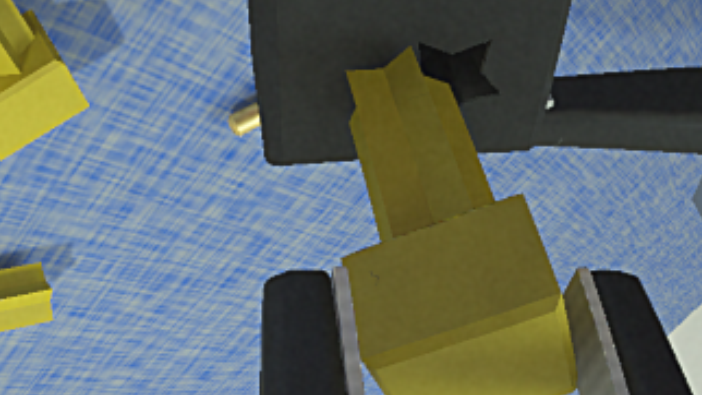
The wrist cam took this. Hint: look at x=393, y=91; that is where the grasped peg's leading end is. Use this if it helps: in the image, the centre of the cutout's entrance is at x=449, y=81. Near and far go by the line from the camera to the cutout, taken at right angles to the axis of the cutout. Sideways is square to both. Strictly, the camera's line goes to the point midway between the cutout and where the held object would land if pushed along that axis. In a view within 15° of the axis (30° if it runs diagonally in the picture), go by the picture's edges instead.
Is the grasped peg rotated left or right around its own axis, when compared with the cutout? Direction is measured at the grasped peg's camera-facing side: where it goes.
Left

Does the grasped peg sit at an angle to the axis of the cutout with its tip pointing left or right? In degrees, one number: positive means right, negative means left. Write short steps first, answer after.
Tip at x=393, y=91
30 mm back along its center line: x=450, y=266
If it were straight, that would be at x=443, y=266
The difference has a component of 6.0 px right
At about 8.97 px/mm, that's 6.0 / 8.97 = 0.7 mm
Its rear end leans asin(0.7 / 30) = 1° that way, so its tip points left
So: -1

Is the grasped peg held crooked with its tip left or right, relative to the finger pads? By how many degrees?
Left, 3°
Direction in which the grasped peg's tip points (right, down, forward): [-0.04, -0.81, 0.58]
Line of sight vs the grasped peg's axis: 42°
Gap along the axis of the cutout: 1.7 mm
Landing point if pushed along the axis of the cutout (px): x=390, y=83
